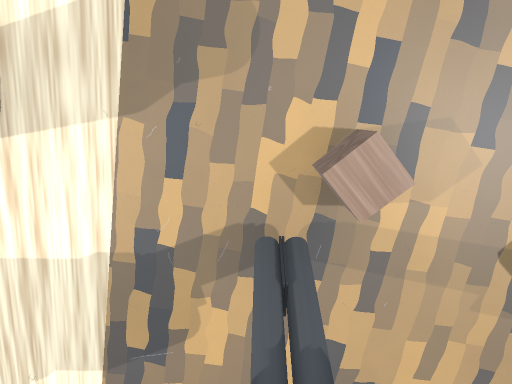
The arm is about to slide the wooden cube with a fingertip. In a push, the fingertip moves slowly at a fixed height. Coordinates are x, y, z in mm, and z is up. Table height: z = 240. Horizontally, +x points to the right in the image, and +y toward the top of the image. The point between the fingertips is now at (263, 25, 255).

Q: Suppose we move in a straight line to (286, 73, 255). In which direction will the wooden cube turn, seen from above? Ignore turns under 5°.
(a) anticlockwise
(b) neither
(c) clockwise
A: c
